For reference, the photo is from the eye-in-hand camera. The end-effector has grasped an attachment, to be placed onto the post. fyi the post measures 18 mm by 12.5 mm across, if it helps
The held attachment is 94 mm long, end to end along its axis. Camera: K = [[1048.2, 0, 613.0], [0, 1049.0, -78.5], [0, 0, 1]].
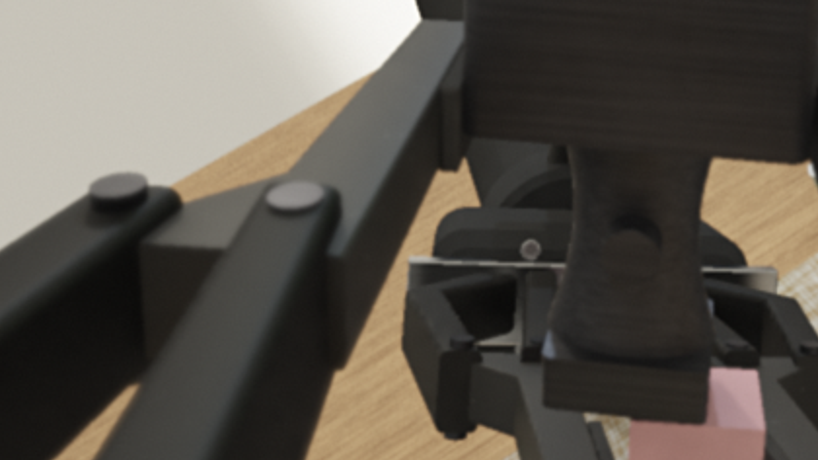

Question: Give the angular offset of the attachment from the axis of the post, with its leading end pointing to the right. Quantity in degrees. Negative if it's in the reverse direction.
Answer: -0.1

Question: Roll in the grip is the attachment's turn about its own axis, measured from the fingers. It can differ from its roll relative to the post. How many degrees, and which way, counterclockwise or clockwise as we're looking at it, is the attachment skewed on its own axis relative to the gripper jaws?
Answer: 3.7 degrees clockwise

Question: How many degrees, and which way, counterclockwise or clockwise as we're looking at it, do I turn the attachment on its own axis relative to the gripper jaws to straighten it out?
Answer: 3.7 degrees counterclockwise

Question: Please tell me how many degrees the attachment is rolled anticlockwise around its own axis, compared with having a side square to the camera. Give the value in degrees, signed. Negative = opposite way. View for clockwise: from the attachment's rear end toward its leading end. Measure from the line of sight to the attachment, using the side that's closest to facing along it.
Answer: -3.6

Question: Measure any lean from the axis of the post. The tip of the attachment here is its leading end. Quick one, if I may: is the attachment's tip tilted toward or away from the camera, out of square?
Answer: Away

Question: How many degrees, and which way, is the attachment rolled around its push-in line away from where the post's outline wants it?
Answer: 3.7° clockwise.

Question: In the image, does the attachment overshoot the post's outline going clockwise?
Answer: Yes.
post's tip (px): [696, 395]
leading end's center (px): [628, 377]
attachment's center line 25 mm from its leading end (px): [636, 215]
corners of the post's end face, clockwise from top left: [632, 362], [756, 370], [765, 430], [630, 421]
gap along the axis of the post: 2.3 mm
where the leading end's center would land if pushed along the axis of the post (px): [628, 391]
